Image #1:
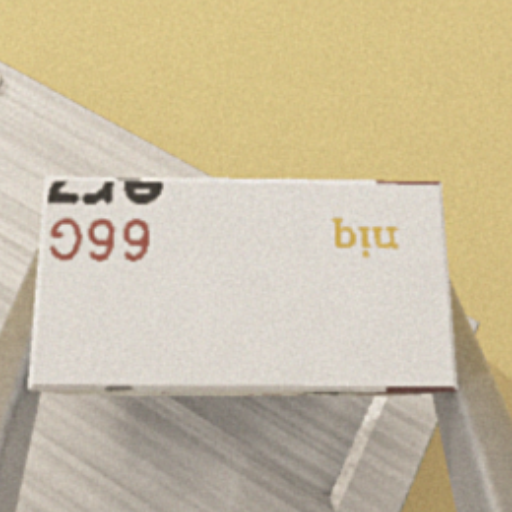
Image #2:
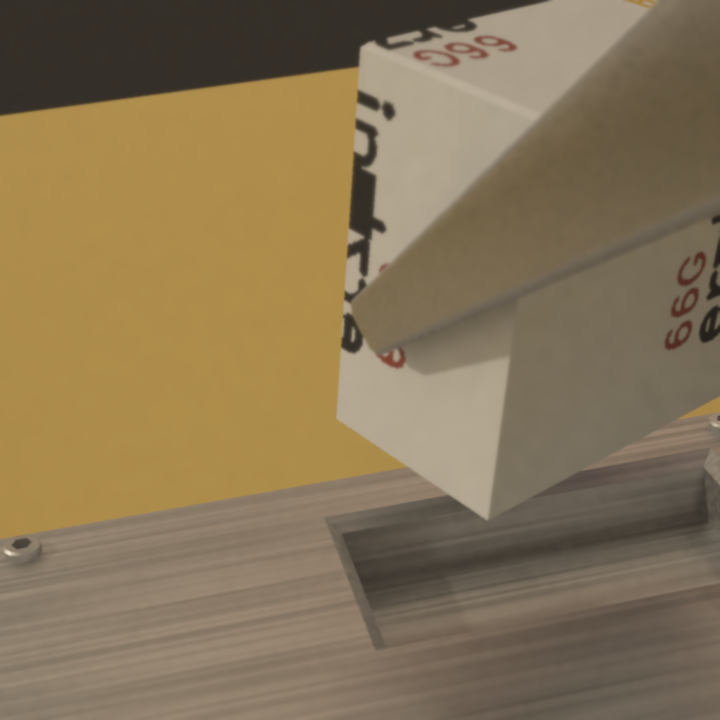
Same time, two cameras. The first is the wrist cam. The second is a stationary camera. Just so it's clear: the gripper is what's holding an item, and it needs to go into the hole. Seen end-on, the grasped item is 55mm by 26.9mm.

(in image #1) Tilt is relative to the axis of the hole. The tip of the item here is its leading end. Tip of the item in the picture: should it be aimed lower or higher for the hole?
lower
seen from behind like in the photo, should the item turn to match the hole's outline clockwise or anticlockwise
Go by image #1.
clockwise
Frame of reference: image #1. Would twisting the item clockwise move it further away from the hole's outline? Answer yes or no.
No
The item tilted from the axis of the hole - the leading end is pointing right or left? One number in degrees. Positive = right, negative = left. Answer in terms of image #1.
-3
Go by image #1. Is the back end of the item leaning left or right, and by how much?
Right, 3°
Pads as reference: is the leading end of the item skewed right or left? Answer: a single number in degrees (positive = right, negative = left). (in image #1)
-3
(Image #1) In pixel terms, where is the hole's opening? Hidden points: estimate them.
[232, 340]
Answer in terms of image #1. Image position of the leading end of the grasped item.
[229, 312]
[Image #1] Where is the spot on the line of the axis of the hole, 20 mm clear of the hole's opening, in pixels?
[232, 315]
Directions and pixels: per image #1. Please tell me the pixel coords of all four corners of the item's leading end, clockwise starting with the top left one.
[82, 236], [376, 239], [384, 392], [72, 390]
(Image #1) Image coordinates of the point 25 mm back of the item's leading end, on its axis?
[236, 298]
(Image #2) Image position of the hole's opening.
[559, 539]
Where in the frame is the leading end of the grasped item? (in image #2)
[555, 400]
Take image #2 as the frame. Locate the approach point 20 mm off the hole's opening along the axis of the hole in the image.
[557, 414]
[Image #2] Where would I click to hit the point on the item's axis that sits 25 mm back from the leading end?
[582, 232]
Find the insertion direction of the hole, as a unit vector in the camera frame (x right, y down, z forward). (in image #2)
[0.07, 0.90, 0.44]
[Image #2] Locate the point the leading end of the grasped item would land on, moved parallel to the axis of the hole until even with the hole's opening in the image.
[557, 540]
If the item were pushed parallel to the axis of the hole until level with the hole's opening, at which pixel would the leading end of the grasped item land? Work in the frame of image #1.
[230, 340]
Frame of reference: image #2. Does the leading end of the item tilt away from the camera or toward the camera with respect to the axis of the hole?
Away
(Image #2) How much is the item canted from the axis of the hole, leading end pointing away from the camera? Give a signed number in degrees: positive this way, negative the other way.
4
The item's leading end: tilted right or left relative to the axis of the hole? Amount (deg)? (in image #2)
8° left
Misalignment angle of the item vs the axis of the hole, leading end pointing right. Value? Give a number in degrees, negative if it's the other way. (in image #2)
-8
